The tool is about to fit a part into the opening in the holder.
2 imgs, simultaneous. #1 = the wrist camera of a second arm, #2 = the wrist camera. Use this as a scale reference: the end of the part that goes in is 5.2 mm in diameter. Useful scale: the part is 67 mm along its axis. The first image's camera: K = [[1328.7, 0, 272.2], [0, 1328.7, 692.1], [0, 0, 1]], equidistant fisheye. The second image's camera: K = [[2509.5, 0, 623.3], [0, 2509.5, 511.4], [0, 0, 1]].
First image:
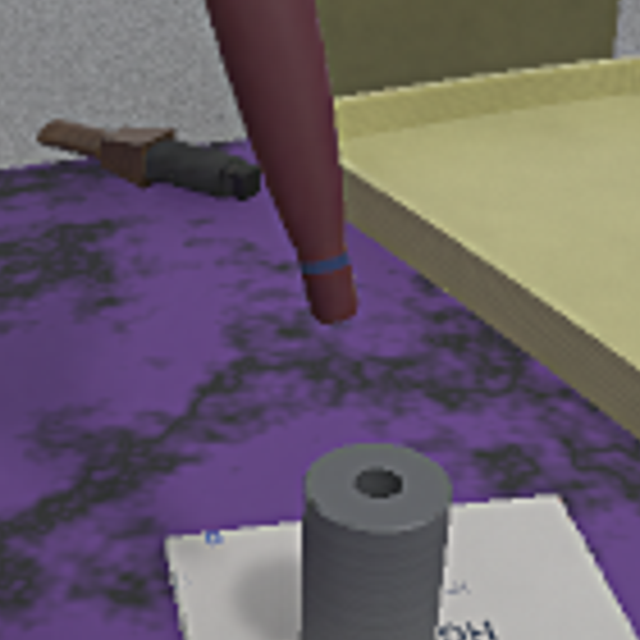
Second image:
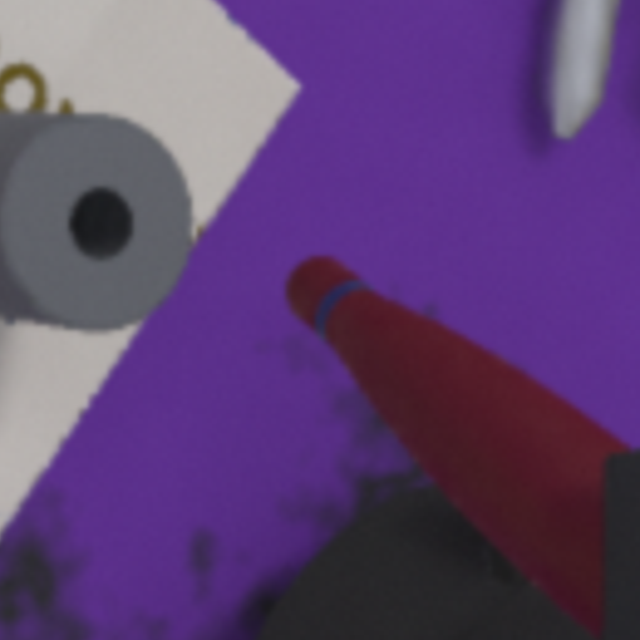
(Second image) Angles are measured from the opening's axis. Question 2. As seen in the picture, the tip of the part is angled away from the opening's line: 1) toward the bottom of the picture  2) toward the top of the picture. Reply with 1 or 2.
2
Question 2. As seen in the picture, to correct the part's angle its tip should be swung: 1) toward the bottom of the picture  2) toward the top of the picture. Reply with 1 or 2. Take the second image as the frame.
1
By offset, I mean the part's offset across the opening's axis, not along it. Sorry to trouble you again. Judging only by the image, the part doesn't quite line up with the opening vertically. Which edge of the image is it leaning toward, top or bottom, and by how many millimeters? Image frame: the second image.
Bottom, 2.8 mm
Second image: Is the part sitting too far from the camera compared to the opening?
Yes
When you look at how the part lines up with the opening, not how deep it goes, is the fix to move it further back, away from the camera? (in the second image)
No
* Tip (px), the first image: [337, 318]
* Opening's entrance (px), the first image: [378, 483]
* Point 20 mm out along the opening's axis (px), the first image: [387, 333]
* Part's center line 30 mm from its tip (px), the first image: [269, 40]
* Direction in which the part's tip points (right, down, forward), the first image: [0.23, 0.85, 0.48]
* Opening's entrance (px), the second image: [101, 223]
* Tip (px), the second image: [310, 282]
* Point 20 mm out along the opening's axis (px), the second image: [238, 236]
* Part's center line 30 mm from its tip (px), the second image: [530, 470]
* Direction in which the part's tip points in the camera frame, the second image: [-0.57, -0.48, 0.67]
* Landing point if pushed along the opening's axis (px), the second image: [152, 264]
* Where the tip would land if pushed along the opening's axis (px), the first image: [331, 489]
